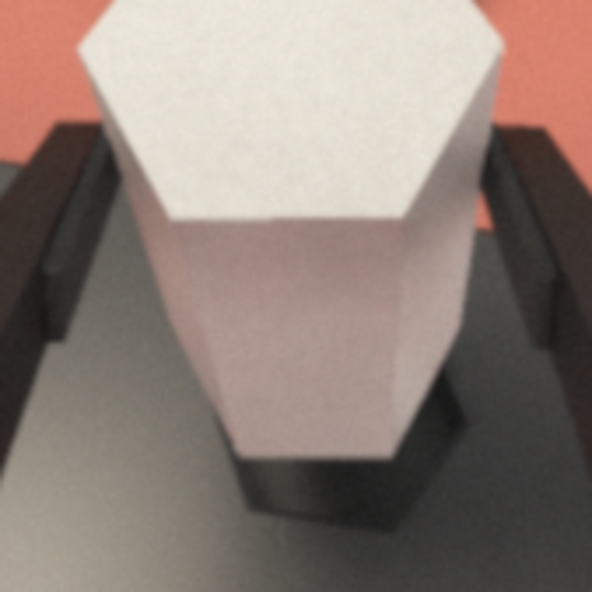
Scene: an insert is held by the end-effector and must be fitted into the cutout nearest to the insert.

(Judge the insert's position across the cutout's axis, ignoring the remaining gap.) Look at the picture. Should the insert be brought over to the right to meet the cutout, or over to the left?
right
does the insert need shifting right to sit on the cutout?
yes
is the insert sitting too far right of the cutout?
no
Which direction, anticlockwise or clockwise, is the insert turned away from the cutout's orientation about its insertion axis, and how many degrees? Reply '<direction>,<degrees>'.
anticlockwise,9
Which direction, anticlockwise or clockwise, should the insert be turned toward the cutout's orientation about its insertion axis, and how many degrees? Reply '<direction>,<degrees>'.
clockwise,9
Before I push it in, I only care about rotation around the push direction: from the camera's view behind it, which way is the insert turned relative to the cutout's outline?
Counterclockwise
